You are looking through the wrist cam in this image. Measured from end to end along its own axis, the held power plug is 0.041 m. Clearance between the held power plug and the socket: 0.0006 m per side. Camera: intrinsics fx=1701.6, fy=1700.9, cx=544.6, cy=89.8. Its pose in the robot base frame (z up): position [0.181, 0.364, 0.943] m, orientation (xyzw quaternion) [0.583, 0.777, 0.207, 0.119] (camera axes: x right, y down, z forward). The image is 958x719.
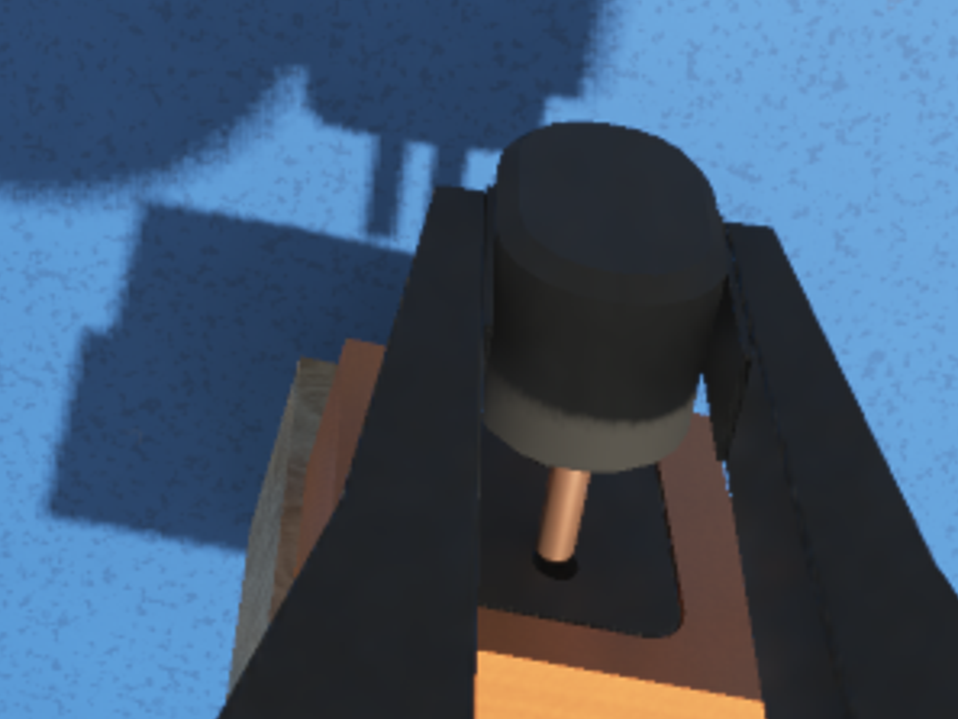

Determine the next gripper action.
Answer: Swing the held power plug's back end 8 degrees to the right and 2 degrees away from the viewer, pivoting on its leading end. Twist it 2 degrees anticlockwise, as seen from its back end. Then guide it straight in.
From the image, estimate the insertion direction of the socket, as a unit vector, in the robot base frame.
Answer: [1.00, 0.00, 0.00]
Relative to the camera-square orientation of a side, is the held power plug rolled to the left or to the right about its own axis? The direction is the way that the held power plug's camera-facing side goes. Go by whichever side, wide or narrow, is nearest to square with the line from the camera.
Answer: right
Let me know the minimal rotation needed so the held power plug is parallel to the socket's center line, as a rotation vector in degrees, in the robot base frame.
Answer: [0, 0, -8]
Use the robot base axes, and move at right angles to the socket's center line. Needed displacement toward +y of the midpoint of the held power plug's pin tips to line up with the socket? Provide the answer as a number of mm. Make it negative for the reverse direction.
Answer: 0.2
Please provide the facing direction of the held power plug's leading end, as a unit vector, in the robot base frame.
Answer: [0.99, 0.14, 0.00]
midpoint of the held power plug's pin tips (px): x=552, y=493
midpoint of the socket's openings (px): x=550, y=504
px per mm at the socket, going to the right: 8.6
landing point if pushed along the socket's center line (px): x=548, y=502
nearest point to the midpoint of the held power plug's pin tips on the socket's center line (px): x=553, y=495
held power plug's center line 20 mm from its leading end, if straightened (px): x=604, y=358
